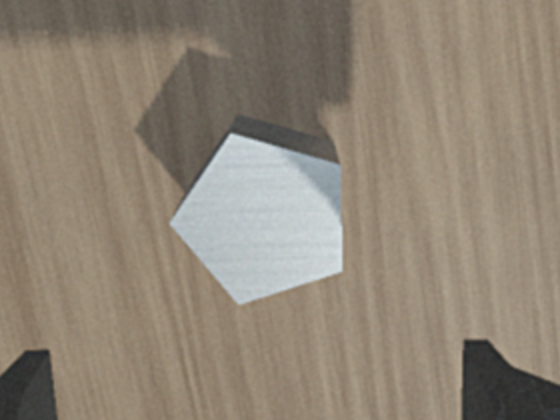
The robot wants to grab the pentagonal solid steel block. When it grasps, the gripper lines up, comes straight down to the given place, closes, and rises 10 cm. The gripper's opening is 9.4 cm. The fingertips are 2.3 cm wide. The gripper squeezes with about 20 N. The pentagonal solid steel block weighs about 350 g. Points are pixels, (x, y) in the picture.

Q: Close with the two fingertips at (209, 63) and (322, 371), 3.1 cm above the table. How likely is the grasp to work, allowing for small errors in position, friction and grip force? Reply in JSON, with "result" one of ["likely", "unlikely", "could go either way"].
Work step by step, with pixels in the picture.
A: Way in: clear.
Between the pads: nothing. They close 0.5 cm short of it.
Answer: {"result": "unlikely"}
